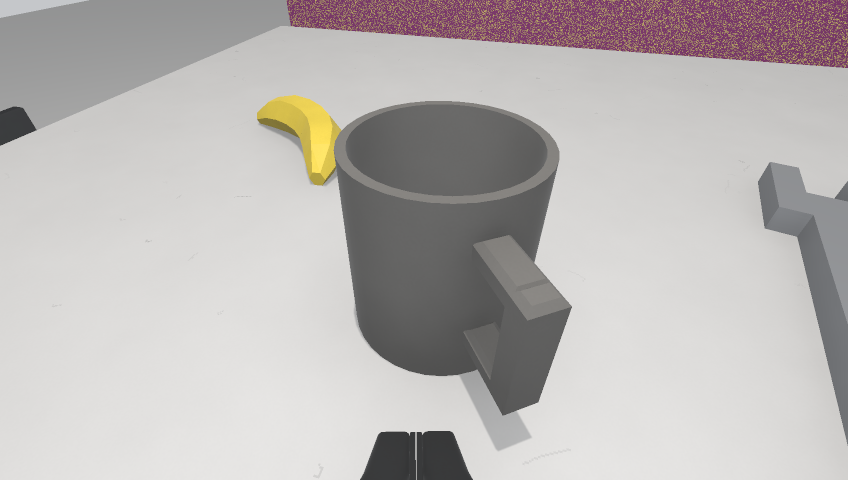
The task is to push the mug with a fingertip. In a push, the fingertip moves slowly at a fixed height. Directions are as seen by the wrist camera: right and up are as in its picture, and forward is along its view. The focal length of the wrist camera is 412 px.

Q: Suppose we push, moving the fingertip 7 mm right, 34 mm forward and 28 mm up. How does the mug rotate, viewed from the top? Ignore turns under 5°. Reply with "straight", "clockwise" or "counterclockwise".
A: straight

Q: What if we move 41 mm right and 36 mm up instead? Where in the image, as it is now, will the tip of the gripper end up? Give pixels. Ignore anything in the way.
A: (560, 334)
